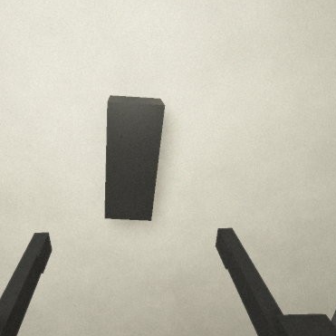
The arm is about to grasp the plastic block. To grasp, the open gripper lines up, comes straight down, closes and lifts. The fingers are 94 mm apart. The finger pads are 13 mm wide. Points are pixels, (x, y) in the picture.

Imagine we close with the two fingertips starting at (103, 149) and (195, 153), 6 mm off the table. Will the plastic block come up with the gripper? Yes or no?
Yes
